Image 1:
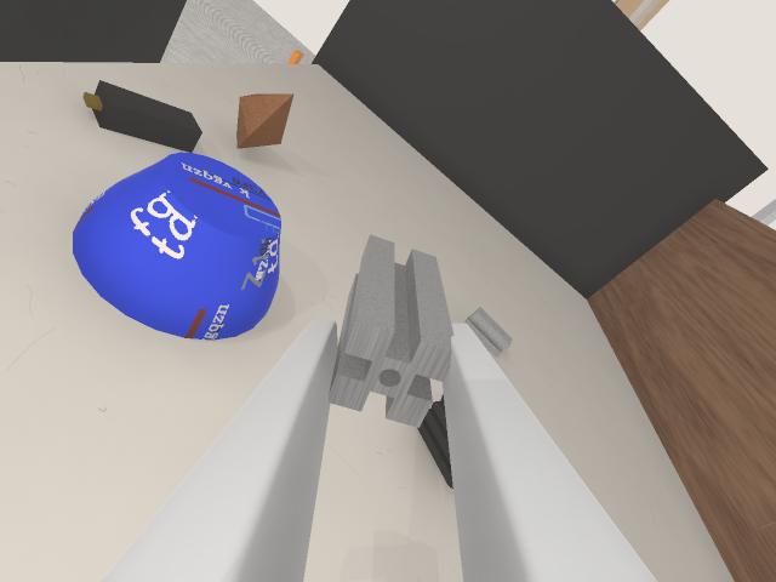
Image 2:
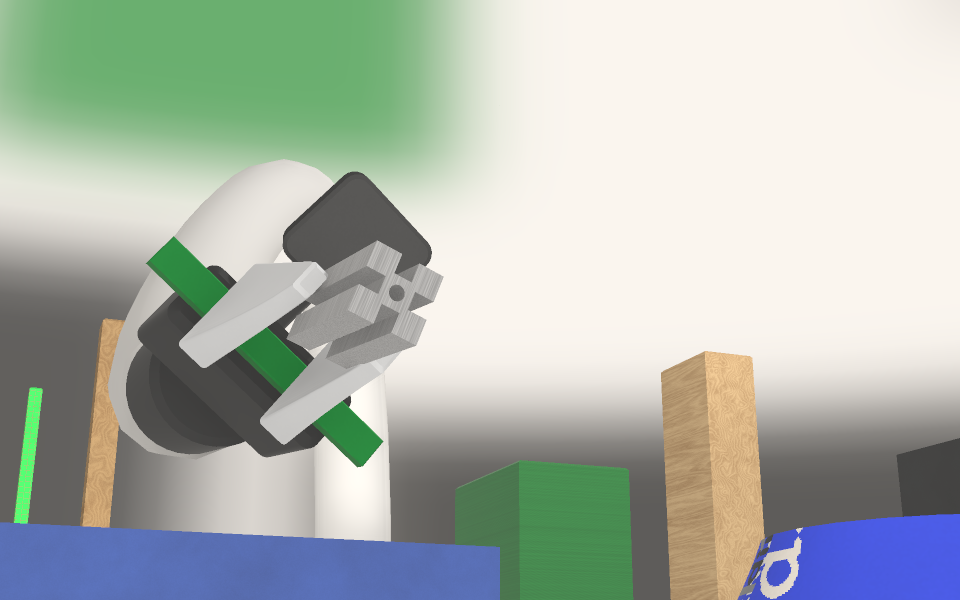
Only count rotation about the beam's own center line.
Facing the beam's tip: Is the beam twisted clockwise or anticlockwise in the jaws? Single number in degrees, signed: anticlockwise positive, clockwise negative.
18.4

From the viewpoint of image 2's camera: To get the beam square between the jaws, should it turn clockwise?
Yes

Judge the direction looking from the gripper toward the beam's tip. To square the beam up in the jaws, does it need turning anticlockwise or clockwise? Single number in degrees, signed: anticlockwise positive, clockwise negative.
18.4
